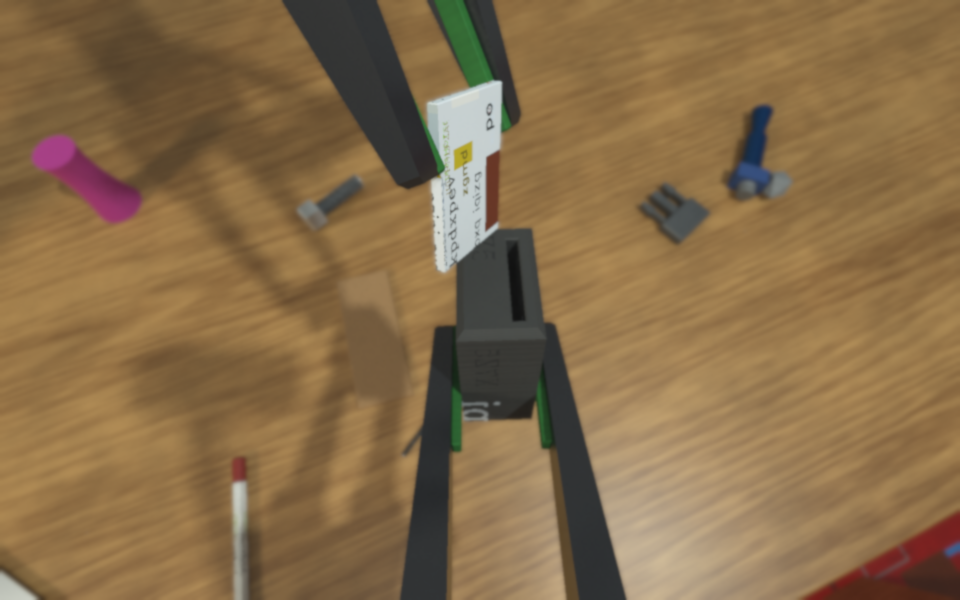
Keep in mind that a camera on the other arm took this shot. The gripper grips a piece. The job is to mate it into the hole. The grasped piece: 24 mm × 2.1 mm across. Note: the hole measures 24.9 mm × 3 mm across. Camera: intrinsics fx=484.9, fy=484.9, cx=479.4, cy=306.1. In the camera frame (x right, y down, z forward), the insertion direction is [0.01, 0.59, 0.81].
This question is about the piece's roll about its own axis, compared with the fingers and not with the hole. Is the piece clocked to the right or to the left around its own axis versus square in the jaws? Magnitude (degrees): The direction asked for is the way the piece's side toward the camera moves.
0 degrees
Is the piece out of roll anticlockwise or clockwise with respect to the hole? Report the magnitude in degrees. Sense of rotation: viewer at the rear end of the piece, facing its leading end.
Clockwise, 30 degrees
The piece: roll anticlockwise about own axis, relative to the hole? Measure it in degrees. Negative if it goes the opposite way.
-30
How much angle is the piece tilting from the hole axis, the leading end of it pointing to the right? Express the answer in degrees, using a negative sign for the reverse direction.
0
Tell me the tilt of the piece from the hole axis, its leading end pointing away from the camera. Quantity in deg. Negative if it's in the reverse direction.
-20
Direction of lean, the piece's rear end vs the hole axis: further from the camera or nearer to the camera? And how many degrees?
Further, 20 degrees
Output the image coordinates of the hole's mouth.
[515, 276]
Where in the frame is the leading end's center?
[469, 248]
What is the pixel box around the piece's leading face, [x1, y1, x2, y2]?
[436, 226, 498, 273]
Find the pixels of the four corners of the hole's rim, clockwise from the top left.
[505, 239], [517, 238], [525, 320], [512, 320]
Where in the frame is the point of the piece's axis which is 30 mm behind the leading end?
[467, 102]
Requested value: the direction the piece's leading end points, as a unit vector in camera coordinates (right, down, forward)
[0.00, 0.83, 0.56]
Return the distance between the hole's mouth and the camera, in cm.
11.5 cm
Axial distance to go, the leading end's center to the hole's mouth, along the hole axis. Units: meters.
0.0101 m
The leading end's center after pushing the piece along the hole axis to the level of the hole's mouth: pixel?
[470, 277]
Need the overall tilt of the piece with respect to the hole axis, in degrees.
20 degrees
